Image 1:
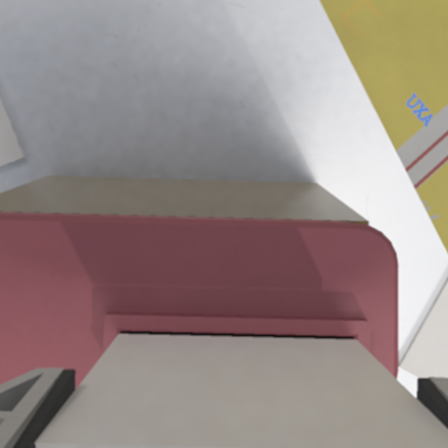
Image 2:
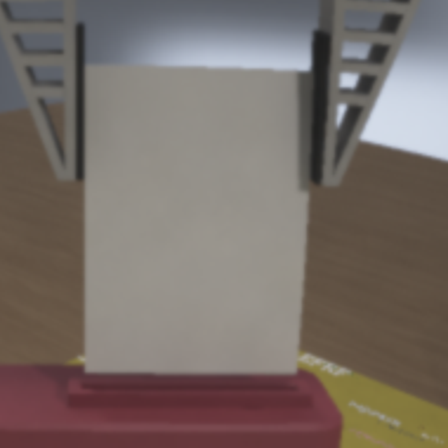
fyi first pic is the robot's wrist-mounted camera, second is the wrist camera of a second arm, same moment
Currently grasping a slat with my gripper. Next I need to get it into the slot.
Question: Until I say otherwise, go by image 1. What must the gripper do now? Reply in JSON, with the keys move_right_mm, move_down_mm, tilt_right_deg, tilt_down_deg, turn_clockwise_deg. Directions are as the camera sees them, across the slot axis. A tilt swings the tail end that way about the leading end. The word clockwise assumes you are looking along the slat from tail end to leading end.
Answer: {"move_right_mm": 0.0, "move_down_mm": 0.3, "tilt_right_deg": 0, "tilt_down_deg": 0, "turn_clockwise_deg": 0}
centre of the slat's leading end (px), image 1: (237, 343)
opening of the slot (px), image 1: (237, 341)
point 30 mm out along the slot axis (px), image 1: (241, 372)
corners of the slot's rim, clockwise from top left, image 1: (119, 330), (354, 336), (354, 352), (118, 346)
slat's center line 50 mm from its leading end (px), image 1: (246, 407)
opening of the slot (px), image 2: (190, 386)
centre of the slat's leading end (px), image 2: (191, 372)
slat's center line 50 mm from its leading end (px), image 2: (198, 164)
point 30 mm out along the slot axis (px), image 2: (195, 265)
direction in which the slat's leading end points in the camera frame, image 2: [0.00, 0.95, 0.31]
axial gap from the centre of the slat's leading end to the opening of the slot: 3.6 mm
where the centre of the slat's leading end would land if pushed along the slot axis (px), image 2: (190, 386)
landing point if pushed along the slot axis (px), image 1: (237, 340)
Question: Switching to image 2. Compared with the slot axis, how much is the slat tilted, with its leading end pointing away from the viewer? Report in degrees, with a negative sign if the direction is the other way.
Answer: 0
